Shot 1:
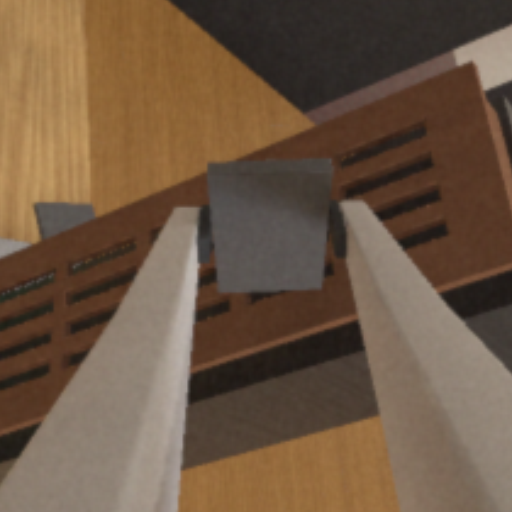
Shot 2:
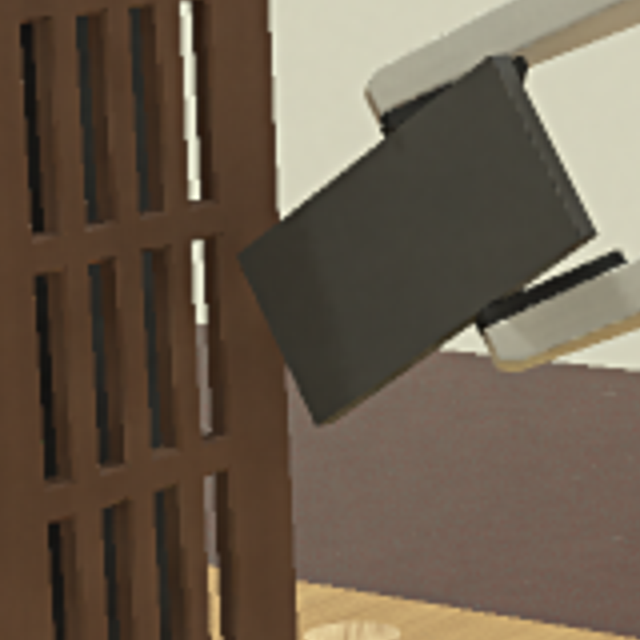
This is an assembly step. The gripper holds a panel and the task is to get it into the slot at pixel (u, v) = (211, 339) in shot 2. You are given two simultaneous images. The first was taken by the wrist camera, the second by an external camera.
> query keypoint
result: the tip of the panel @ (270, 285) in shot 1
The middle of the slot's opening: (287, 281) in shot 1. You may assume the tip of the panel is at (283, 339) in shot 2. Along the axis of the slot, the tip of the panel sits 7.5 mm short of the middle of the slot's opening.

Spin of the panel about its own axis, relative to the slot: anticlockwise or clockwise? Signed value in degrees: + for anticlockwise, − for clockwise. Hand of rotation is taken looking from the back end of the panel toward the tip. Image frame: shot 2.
-1.9

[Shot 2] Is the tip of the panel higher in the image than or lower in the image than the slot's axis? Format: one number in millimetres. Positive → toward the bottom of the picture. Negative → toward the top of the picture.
-1

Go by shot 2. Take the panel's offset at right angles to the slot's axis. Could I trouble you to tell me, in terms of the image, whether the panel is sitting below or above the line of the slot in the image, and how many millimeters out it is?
Above, 1 mm

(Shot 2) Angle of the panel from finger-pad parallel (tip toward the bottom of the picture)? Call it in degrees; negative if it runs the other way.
0.0

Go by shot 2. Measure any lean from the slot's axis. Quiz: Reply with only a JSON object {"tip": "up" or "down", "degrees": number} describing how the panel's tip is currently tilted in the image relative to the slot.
{"tip": "down", "degrees": 30.9}

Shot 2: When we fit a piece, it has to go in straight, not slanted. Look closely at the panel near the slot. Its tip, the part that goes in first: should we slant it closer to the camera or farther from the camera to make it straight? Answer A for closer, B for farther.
A

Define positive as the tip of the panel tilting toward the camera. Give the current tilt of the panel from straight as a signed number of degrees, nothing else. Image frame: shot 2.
-10.7

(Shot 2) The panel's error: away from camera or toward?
Away from the camera.

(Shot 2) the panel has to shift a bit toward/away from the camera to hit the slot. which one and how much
toward, 3 mm

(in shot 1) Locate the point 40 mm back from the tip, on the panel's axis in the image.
(269, 182)

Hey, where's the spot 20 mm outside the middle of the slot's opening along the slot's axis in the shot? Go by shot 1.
(235, 249)

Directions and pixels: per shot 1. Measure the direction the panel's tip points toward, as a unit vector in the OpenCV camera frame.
[-0.03, 0.60, 0.80]

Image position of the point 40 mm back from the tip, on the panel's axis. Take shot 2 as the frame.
(513, 167)

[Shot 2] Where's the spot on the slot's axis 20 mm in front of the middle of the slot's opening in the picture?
(348, 356)

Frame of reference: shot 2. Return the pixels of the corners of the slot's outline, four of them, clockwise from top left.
(194, 242), (219, 237), (228, 434), (204, 441)

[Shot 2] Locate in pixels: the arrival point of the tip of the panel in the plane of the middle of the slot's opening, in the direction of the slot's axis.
(233, 333)

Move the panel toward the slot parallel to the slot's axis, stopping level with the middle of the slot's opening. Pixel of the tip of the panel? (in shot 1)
(288, 296)
